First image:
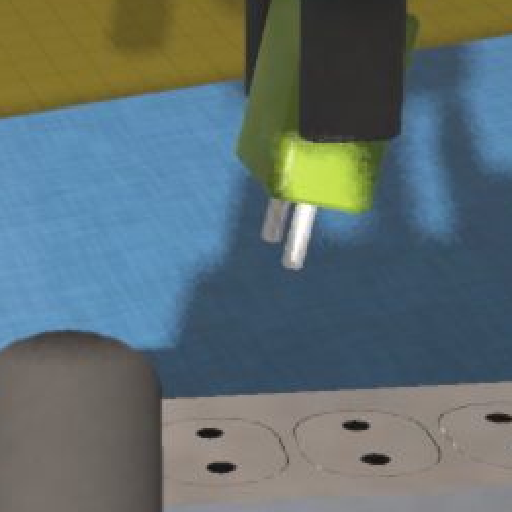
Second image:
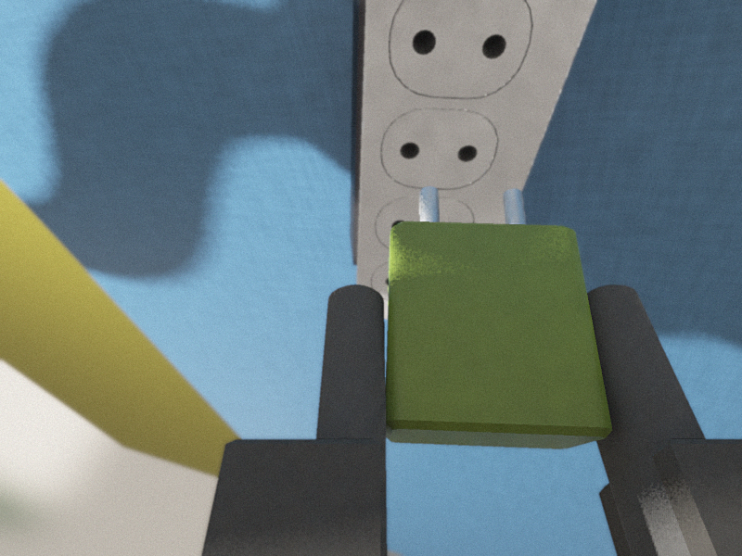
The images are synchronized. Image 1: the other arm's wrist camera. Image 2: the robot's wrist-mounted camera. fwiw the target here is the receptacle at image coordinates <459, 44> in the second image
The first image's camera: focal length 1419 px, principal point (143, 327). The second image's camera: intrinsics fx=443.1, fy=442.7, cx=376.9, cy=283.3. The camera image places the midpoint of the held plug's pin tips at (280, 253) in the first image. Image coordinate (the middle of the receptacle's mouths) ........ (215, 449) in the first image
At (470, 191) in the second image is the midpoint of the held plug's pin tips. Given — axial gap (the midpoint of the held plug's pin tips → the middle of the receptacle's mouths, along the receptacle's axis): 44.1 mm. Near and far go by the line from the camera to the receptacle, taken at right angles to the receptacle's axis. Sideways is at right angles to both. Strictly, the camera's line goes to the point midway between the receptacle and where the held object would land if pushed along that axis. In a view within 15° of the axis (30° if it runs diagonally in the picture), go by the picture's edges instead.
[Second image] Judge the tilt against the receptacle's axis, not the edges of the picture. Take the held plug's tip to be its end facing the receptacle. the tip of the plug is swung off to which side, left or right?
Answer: right

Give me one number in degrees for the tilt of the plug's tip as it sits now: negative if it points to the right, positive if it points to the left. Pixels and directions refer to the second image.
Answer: -7°

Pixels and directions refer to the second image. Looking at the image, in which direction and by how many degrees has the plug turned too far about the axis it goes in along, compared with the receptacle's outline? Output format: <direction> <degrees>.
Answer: counterclockwise 3

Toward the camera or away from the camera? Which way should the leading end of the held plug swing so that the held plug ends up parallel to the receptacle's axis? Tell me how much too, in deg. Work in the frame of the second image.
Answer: Away, 12°

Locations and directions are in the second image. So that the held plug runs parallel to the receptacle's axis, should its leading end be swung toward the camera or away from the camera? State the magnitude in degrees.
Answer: Away, 12°

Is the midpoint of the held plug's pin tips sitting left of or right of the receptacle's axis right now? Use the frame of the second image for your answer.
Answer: Left

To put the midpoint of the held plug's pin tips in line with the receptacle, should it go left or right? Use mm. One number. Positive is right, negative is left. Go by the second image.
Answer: +5.4

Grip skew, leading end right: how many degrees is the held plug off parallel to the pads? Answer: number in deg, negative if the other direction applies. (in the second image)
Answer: +2

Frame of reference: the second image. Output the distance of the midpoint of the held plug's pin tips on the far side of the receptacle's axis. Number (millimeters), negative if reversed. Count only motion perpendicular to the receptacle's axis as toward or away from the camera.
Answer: +13.1

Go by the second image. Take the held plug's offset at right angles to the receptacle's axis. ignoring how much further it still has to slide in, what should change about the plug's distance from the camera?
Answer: make it closer

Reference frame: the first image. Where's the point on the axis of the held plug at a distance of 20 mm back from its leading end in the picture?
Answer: (303, 162)

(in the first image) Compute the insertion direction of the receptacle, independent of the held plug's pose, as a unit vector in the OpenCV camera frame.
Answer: [0.02, 0.95, 0.32]

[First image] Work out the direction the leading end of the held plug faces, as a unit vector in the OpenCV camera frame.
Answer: [-0.21, 0.93, 0.31]

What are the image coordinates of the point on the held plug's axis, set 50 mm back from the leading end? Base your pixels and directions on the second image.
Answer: (485, 414)

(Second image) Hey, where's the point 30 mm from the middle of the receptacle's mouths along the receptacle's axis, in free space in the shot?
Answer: (474, 102)

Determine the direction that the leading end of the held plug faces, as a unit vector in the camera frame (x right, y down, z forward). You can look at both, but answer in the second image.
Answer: [0.04, -0.90, 0.44]

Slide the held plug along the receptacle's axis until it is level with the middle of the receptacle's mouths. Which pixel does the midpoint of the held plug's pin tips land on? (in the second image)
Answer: (450, 95)

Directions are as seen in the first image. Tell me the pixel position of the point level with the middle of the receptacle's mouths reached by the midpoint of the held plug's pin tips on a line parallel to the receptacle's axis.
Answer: (278, 445)
